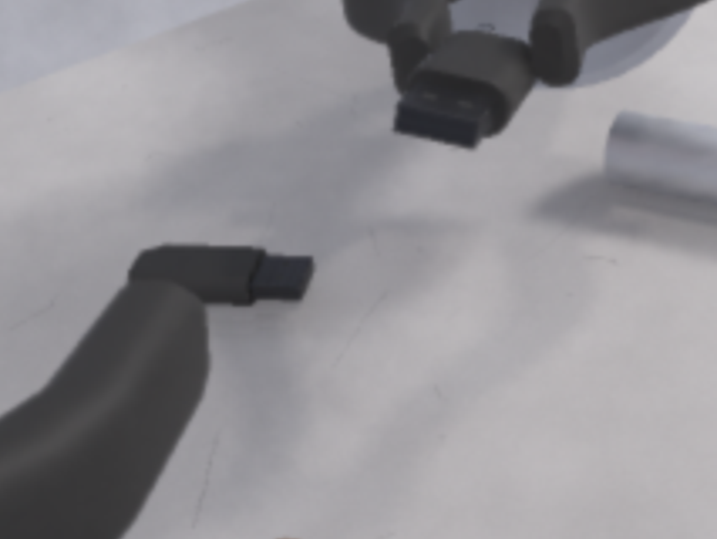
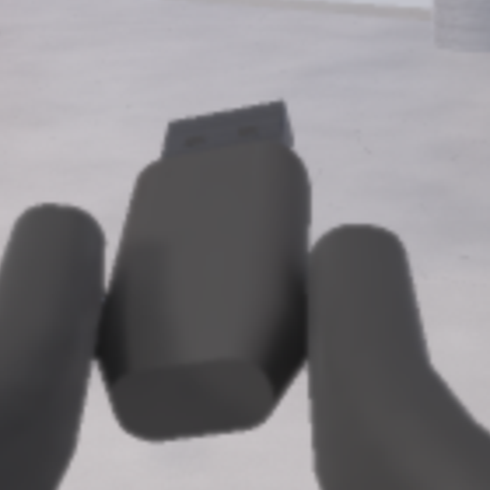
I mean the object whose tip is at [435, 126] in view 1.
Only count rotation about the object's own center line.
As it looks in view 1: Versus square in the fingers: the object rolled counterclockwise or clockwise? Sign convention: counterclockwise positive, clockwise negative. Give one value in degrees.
-17.3

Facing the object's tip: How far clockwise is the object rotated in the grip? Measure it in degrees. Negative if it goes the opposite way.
17.3

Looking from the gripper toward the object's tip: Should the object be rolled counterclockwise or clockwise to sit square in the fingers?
clockwise
